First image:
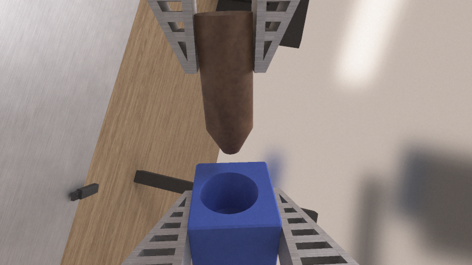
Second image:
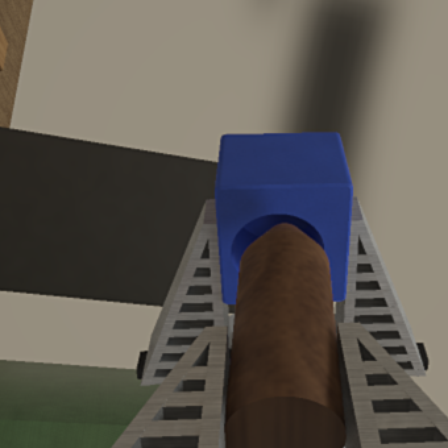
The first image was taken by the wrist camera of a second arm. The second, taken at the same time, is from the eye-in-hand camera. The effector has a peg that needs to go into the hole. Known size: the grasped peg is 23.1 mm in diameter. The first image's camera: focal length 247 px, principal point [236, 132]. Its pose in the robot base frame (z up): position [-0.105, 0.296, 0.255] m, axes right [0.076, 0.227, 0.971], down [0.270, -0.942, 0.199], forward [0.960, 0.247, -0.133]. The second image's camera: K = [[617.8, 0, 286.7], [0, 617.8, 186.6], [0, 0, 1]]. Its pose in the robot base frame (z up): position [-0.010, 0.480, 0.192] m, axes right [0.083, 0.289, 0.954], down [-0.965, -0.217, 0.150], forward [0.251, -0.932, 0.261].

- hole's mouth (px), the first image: [229, 191]
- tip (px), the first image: [230, 149]
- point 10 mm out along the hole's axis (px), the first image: [228, 175]
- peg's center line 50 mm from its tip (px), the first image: [225, 49]
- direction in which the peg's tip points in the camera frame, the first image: [0.04, 0.87, 0.50]
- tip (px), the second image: [284, 237]
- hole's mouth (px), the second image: [277, 252]
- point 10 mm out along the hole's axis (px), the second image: [278, 273]
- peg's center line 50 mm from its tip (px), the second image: [284, 380]
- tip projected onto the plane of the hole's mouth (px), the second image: [282, 209]
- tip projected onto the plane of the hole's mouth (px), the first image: [231, 170]
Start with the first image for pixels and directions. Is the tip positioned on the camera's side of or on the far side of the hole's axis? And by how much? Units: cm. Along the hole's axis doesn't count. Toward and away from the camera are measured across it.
far side, 1.59 cm
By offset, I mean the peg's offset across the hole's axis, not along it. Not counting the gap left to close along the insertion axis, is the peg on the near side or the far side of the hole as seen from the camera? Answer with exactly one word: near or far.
far
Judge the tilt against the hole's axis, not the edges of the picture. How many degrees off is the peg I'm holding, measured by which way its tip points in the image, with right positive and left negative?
2°
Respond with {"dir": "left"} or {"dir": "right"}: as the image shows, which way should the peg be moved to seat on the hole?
{"dir": "left"}
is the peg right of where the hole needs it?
yes
